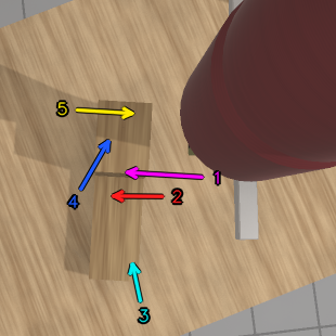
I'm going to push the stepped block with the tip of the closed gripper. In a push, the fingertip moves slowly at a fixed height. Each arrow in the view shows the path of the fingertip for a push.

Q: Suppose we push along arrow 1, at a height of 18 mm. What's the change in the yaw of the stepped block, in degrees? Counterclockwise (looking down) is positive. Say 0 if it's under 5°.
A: 0

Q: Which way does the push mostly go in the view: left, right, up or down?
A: left

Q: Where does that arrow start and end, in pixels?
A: From [202, 177] to [127, 172]
